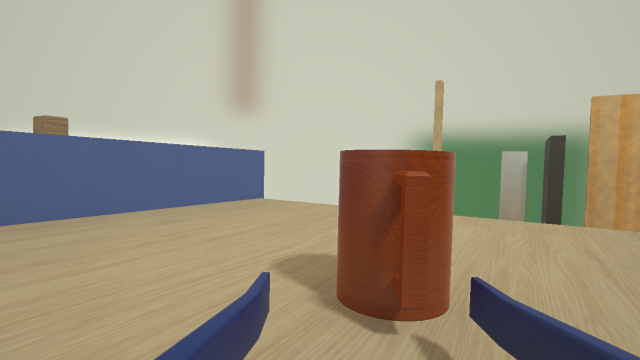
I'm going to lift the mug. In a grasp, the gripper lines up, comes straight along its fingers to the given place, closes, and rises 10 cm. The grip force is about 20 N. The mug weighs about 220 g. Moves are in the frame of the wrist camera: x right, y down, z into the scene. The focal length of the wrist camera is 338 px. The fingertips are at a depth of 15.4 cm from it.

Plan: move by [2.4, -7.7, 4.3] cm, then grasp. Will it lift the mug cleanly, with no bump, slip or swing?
No

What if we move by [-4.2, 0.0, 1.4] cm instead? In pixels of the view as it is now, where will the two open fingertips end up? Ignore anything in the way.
[190, 282] and [373, 287]

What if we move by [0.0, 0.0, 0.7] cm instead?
[271, 287] and [463, 292]

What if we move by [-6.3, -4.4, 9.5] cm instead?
[202, 188] and [326, 191]

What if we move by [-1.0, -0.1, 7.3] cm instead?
[271, 254] and [407, 258]

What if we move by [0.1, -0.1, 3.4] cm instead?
[280, 270] and [444, 274]

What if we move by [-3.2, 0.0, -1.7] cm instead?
[184, 305] and [408, 311]

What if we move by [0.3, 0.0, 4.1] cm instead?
[284, 268] and [442, 272]

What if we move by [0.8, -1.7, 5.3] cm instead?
[294, 235] and [444, 238]
